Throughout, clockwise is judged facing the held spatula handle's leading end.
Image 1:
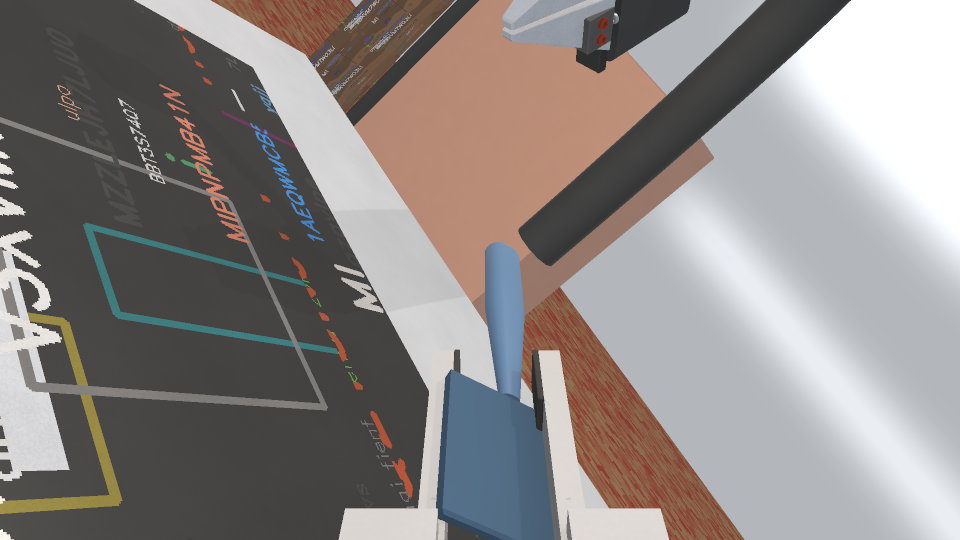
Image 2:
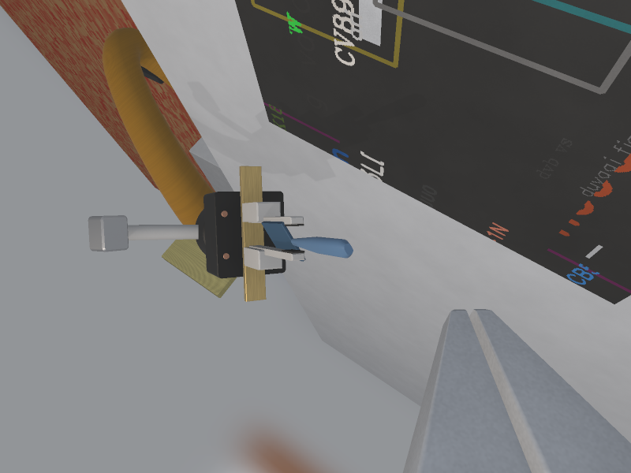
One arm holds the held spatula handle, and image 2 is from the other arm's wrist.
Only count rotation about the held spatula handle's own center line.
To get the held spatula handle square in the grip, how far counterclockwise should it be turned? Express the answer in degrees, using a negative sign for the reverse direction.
-30

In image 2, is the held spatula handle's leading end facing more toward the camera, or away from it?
toward

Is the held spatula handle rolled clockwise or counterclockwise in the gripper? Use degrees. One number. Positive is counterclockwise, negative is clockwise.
30
